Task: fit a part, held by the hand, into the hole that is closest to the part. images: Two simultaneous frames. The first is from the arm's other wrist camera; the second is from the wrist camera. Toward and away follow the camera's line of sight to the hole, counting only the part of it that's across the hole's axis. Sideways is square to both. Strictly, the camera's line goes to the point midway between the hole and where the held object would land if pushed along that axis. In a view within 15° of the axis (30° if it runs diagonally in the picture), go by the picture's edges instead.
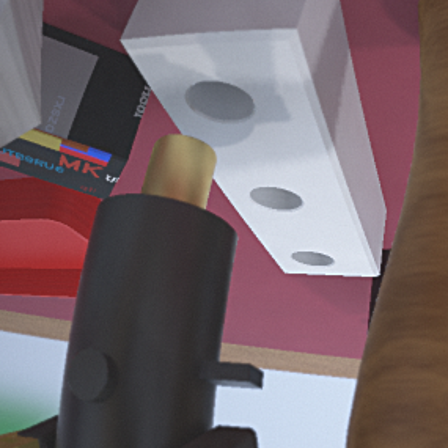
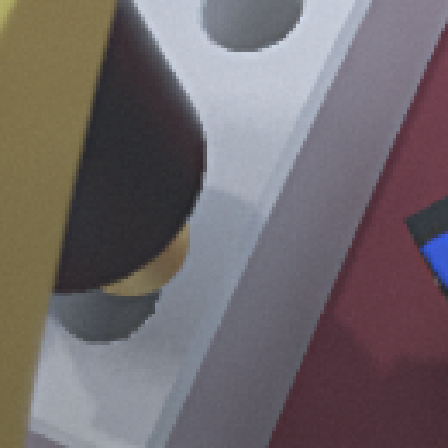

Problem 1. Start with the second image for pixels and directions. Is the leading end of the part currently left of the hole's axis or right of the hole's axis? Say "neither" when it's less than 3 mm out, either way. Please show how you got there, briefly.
Tip at [135, 244], hole at [103, 287]
Gap along the axis ≈ 9.2 mm
Pushed straight in, it lands at [164, 279]
Its miss has a component of 51.4 px right
Scale that way ≈ 7.52 px/mm
Offset = 51.4 / 7.52 = 6.8 mm
=> right
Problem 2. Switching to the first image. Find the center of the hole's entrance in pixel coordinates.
[220, 103]
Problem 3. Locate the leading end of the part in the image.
[185, 151]
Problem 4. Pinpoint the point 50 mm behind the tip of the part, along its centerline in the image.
[139, 388]
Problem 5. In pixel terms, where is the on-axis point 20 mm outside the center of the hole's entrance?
[197, 188]
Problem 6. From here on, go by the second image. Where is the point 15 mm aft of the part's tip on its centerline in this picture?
[85, 180]
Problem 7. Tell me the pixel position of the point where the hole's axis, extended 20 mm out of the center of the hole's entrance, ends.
[34, 208]
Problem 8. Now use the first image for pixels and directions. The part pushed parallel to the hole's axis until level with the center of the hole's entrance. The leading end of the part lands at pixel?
[196, 114]
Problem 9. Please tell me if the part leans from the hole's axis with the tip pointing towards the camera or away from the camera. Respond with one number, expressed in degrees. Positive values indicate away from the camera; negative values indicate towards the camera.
0
